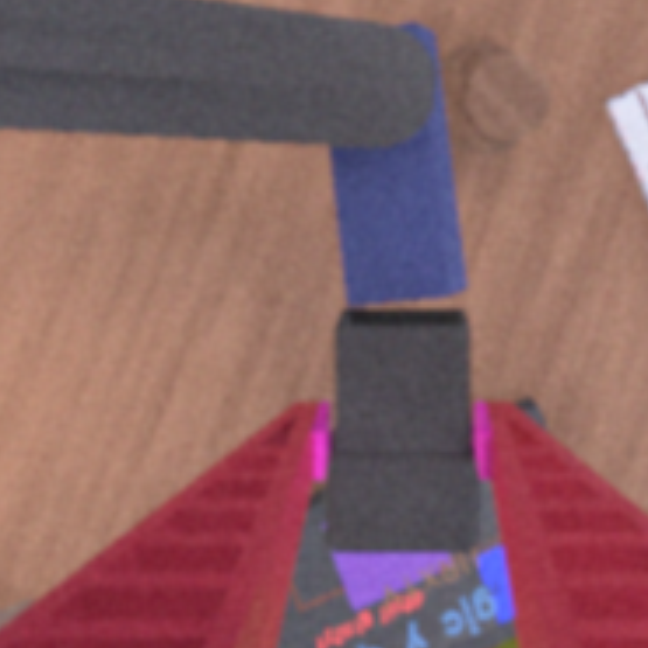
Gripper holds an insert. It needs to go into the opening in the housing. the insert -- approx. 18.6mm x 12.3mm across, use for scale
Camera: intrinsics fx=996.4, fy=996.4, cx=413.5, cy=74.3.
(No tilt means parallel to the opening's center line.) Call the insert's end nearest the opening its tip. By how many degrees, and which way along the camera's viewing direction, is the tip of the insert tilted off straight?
5° toward the camera
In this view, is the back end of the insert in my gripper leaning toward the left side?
Yes
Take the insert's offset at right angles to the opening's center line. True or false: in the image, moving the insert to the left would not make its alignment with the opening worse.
True
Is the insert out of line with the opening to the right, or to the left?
right
